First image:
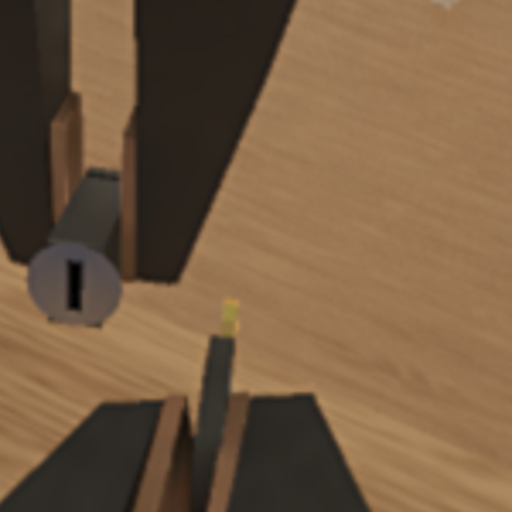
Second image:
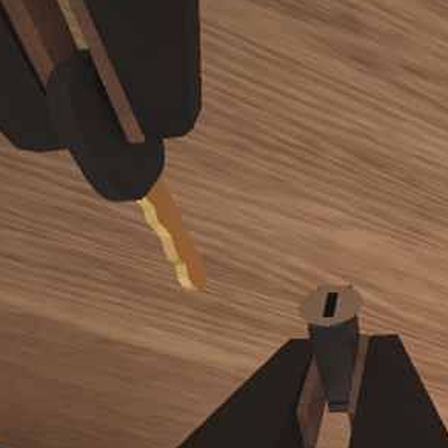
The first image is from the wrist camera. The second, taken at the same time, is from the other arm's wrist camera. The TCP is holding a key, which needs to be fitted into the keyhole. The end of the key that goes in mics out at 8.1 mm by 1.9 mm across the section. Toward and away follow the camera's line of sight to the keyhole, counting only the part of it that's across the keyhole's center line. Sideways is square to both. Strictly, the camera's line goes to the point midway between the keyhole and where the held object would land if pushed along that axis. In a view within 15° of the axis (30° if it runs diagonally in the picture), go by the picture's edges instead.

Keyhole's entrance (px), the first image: (74, 286)
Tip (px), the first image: (231, 310)
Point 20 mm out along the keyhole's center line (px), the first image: (40, 357)
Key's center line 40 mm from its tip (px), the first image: (207, 465)
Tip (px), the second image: (198, 287)
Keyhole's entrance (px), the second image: (330, 304)
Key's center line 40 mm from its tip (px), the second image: (88, 78)
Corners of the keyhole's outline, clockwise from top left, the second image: (327, 292), (338, 292), (333, 316), (322, 317)
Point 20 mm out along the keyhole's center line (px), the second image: (314, 224)
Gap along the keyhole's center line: 10.2 mm
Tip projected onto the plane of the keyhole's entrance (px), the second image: (214, 325)
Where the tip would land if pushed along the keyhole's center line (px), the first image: (238, 276)
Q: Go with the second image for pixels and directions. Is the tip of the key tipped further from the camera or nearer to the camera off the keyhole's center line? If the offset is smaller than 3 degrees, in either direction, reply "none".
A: Further
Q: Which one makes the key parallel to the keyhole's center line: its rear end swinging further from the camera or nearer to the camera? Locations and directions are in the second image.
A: Further
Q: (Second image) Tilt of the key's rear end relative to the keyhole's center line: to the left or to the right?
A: Left
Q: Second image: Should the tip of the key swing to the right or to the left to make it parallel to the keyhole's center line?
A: Left
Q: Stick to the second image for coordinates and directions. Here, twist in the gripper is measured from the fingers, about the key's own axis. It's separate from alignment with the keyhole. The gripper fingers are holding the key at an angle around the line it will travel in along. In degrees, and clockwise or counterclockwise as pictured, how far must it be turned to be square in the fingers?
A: 10.8 degrees, counterclockwise
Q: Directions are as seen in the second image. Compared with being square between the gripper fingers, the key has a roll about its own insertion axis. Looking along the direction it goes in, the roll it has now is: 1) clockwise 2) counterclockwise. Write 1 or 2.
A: 1
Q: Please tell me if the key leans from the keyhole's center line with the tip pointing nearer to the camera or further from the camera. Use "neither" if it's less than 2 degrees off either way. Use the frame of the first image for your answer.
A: Further
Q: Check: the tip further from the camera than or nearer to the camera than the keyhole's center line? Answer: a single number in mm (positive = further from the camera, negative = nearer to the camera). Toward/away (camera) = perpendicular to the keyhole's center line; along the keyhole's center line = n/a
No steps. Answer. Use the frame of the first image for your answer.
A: -10.7
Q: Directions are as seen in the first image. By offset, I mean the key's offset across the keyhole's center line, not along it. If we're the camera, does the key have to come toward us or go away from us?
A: away from us
